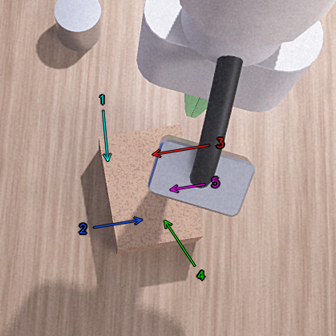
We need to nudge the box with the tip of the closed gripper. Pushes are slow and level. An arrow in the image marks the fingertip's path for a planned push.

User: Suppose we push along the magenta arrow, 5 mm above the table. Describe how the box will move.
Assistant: It slides along with almost no turn.
